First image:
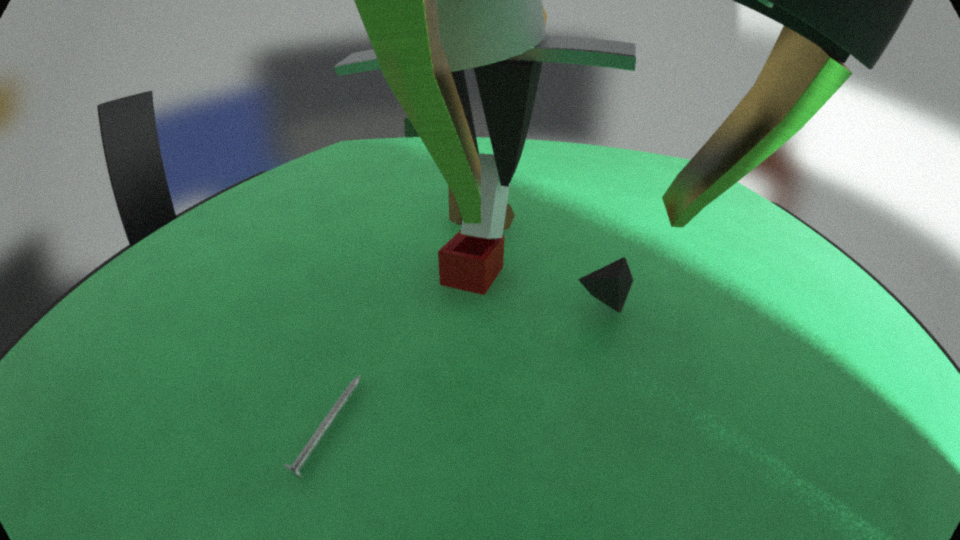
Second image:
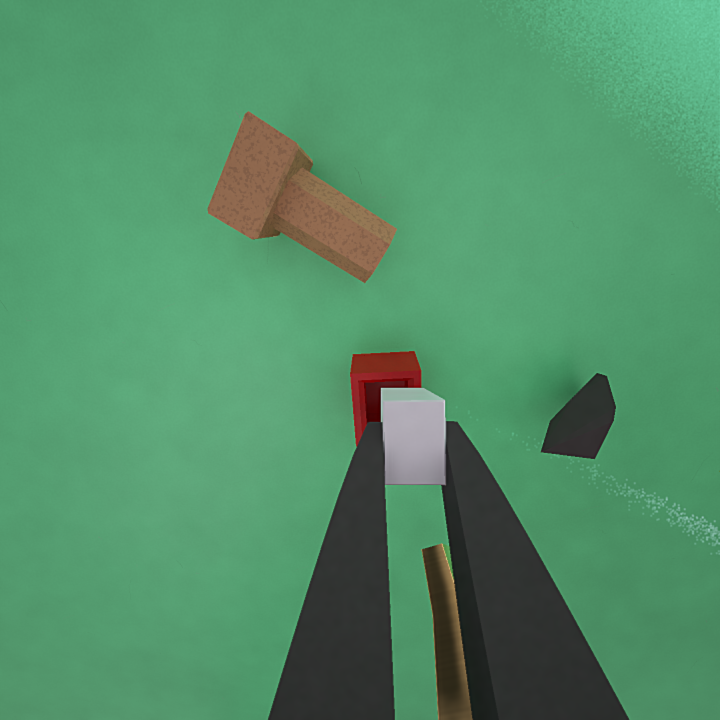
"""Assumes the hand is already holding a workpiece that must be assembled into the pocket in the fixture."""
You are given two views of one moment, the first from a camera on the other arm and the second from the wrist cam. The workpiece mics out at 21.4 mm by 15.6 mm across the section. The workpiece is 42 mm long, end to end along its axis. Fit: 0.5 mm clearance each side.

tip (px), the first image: (482, 236)
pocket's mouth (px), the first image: (472, 242)
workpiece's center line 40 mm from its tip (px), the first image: (492, 162)
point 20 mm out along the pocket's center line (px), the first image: (472, 208)
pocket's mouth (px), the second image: (387, 410)
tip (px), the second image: (402, 416)
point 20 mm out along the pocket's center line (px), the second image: (389, 440)
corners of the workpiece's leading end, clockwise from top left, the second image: (380, 388), (423, 387), (423, 445), (381, 445)
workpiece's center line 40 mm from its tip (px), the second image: (413, 440)
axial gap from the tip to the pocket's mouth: 5.0 mm
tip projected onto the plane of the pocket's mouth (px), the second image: (401, 410)
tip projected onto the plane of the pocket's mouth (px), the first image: (481, 244)
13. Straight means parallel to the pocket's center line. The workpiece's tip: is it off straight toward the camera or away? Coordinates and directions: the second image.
Away, by 21°.
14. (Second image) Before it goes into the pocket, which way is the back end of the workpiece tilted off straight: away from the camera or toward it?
The back end is tilted 21° toward the camera.
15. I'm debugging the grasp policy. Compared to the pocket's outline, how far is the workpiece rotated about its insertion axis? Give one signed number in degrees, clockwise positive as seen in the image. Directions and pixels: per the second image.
2°
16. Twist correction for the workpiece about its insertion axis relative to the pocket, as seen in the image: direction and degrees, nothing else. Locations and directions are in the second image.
counterclockwise 2°
